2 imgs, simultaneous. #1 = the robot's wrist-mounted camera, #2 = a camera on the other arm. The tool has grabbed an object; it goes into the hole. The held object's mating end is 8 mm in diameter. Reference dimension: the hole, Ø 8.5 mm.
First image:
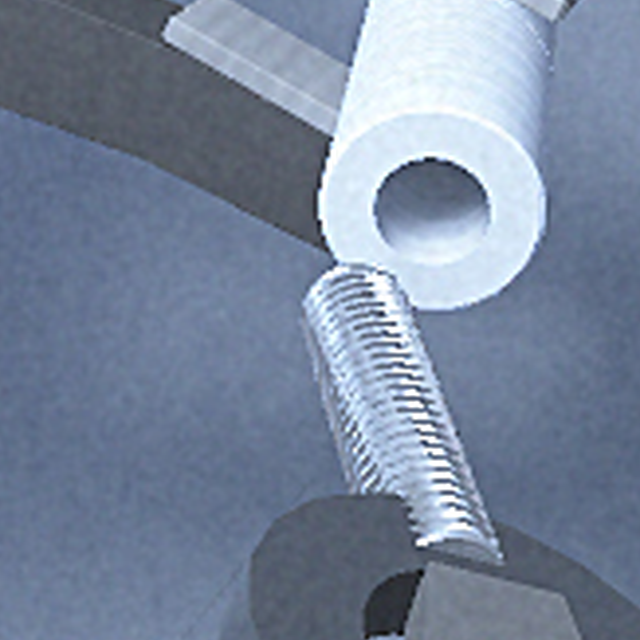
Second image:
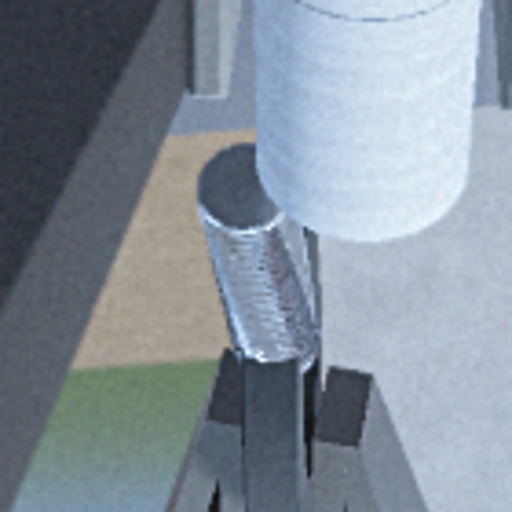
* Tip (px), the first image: [353, 307]
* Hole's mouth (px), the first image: [432, 211]
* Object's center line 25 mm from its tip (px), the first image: [423, 522]
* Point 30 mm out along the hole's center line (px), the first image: [396, 441]
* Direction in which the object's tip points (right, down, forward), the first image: [-0.22, -0.33, 0.92]
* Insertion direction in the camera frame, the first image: [0.06, -0.28, 0.96]
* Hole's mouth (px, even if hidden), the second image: [361, 160]
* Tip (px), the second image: [244, 186]
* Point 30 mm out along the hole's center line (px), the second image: [353, 398]
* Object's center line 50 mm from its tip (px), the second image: [291, 415]
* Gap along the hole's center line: 1 mm
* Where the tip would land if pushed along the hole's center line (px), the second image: [244, 175]
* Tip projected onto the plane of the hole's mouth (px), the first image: [355, 299]

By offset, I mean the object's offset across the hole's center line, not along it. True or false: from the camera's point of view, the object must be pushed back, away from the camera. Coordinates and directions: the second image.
True

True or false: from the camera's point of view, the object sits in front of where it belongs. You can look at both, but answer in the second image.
True

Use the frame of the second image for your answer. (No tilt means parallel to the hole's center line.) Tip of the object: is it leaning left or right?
Left.

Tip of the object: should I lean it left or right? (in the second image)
Right.

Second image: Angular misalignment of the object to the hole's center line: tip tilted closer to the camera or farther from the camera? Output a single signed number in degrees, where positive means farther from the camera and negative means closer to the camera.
-15.9

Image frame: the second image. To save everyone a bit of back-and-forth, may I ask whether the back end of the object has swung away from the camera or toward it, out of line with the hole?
Away
